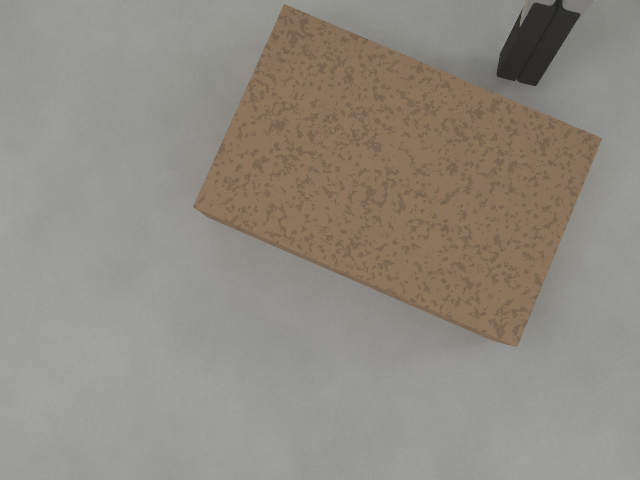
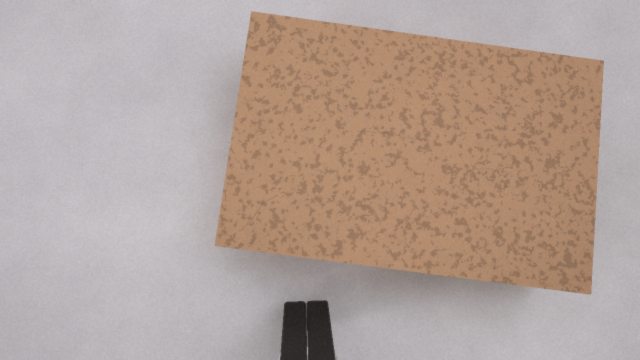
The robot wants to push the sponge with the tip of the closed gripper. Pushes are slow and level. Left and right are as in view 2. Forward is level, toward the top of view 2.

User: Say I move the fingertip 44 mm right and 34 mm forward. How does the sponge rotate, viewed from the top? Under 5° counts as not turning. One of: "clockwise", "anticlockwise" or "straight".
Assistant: anticlockwise
